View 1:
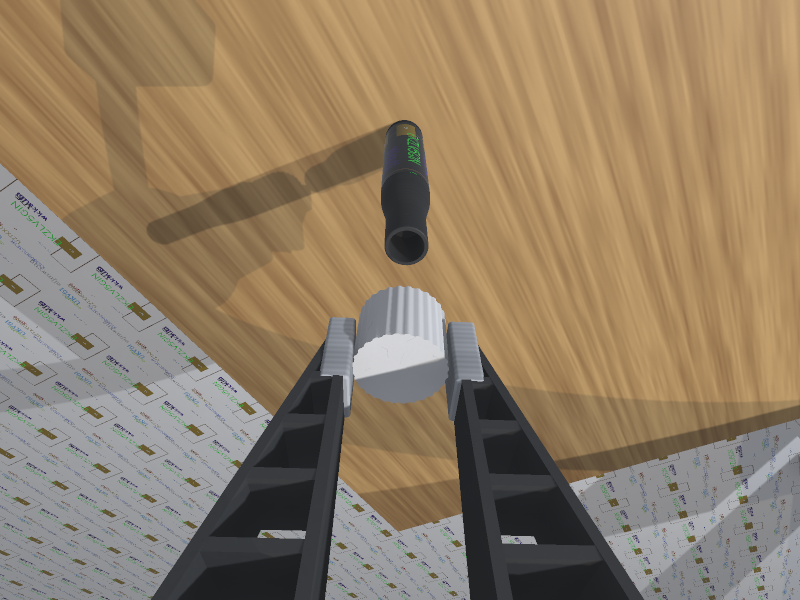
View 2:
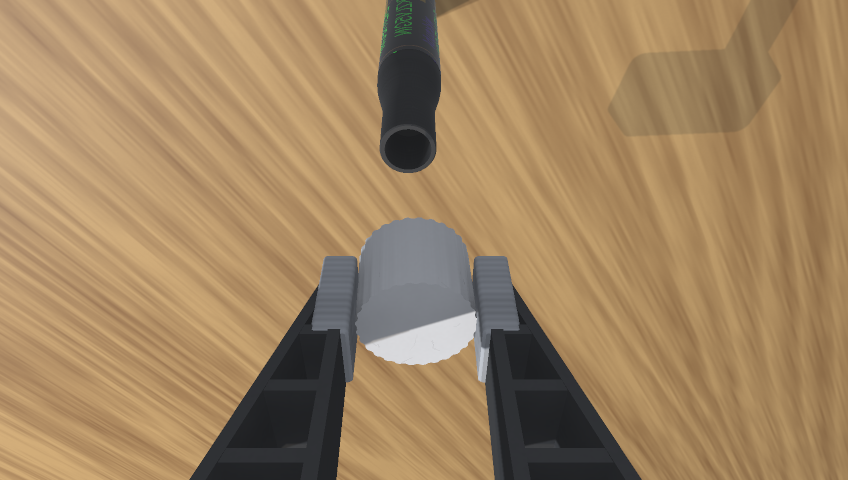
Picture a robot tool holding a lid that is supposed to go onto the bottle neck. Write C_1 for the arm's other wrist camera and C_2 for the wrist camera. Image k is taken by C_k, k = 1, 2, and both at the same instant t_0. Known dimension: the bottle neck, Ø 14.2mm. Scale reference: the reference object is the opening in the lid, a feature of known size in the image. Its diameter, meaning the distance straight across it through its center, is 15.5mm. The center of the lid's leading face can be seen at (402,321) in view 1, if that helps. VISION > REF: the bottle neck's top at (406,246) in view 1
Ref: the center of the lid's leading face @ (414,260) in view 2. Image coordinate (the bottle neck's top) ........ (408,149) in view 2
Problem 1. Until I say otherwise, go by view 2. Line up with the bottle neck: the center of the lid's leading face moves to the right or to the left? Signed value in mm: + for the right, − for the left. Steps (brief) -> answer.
Leading end at (414,260), bottle neck at (408,149)
Gap along the axis ≈ 39.5 mm
Pushed straight on, it lands at (414,154)
Its miss has a component of 6.3 px to the right
Scale that way ≈ 4.02 px/mm
Offset = 6.3 / 4.02 = 1.6 mm
=> -1.6

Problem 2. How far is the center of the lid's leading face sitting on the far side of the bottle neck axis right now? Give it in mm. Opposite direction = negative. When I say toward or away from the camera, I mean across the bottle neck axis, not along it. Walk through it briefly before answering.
View 2: leading end at (414,260), bottle neck at (408,149)
View 1: leading end at (402,321), bottle neck at (406,246)
Let g be the gap along the axis, d the offset away from view 2's camera, and s the offset to the right in view 2
s ≈ 1.6 mm
In view 2 it looks 21.6 mm out along the axis: 0.52 g + 0.85 d - 0.01 s = 21.6
In view 1 it looks 18.4 mm out along the axis: 0.5 g - 0.87 d - 0.08 s = 18.4
Solving: g = 39.4 mm, d = 1.3 mm
=> 1.3
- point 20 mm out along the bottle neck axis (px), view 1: (407,281)
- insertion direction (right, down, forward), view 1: [0.00, -0.60, 0.80]
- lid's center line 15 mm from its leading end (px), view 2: (416,316)
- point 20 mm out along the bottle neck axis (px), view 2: (407,197)
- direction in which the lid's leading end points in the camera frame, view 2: [-0.03, -0.64, 0.77]
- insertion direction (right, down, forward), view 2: [0.00, -0.64, 0.77]
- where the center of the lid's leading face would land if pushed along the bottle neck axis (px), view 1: (401,243)
